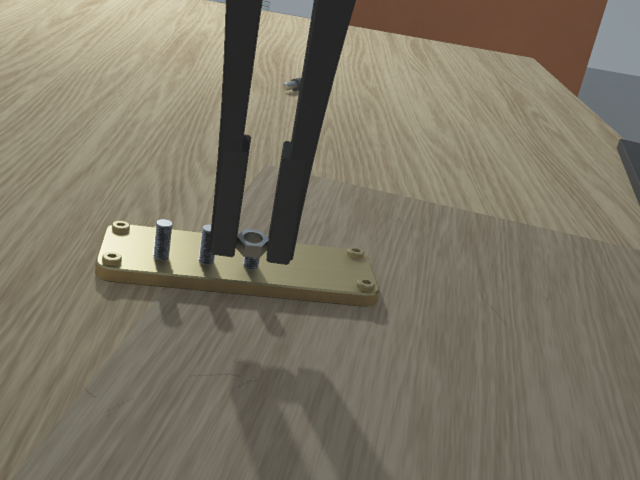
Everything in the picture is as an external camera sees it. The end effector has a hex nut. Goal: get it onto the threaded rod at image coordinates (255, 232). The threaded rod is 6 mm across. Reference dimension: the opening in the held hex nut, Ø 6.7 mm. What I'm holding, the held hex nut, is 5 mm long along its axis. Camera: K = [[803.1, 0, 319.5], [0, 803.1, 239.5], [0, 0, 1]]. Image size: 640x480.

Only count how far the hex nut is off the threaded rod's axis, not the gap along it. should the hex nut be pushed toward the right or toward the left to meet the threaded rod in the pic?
toward the right

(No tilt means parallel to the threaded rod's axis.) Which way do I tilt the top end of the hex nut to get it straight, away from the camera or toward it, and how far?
Away from the camera, 9 degrees

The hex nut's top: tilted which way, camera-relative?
Toward the camera.

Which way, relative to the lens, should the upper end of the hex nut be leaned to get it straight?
Away from the lens

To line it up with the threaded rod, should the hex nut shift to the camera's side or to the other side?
the other side

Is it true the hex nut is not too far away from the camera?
Yes
